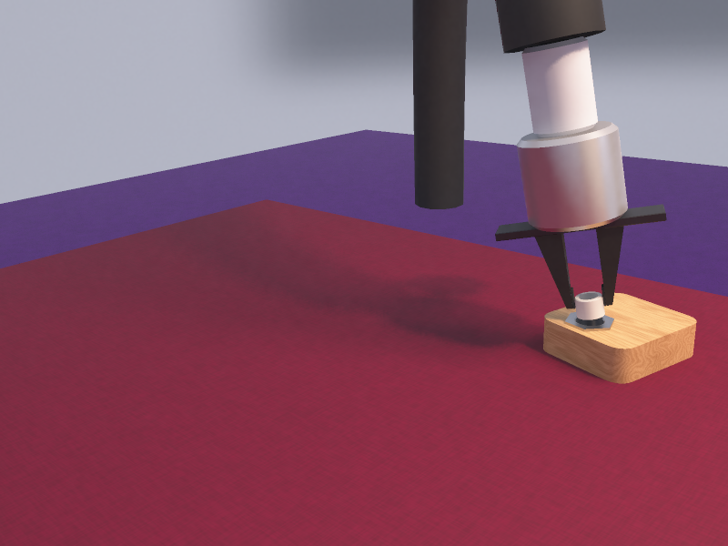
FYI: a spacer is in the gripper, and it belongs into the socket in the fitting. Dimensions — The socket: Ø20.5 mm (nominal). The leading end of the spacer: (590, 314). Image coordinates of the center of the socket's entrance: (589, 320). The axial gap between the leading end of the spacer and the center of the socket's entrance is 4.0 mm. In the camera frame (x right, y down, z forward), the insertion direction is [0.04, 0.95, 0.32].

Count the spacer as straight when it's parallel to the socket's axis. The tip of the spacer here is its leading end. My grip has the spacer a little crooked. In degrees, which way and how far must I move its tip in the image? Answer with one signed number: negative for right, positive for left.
10°
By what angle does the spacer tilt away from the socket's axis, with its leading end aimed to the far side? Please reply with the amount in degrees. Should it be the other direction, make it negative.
0
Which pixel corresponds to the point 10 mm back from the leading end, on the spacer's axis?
(589, 302)
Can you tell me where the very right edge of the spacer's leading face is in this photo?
(605, 313)
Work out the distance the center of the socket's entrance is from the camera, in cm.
59.5 cm
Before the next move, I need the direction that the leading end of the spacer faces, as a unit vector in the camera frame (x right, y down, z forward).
[0.21, 0.94, 0.26]
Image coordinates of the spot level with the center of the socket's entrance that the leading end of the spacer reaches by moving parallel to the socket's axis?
(590, 319)
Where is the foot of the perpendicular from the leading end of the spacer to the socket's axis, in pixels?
(590, 315)
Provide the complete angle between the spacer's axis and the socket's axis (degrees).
10
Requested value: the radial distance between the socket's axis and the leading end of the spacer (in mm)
0.9
